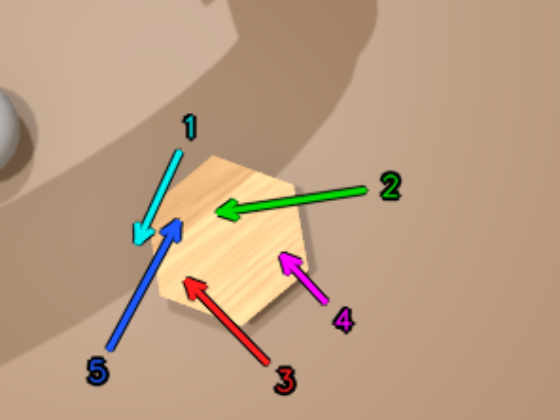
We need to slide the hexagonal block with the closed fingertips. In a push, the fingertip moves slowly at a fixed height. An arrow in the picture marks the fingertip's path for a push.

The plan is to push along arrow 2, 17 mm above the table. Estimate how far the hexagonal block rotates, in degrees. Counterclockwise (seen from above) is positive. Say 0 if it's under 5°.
28
